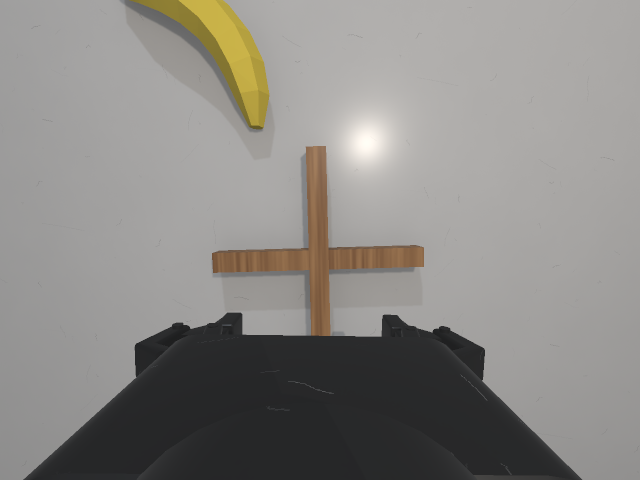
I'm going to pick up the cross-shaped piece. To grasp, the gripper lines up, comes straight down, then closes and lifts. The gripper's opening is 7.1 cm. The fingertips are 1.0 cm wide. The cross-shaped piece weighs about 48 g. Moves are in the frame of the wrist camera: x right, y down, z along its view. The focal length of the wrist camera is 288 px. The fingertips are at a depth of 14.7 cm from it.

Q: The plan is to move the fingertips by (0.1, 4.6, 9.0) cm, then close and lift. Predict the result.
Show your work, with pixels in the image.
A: Open fingertips: (272, 348) and (359, 349)
Their height above the table: 0.4 cm
Way in: clear.
The fingers overlap it by 1.3 cm from their tips.
Width at the pads: 1.4 cm
Once gripped, the pads press on it head-on.
Weight: about 48 g
Center of mass: (318, 258), 7.6 cm horizontally from the middle of where it's gripped
The pads can hold that.
Answer: It's held firmly, and lifts cleanly.

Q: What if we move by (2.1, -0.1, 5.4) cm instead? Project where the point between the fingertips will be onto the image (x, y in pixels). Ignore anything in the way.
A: (345, 301)

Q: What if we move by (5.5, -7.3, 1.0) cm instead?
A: (413, 186)
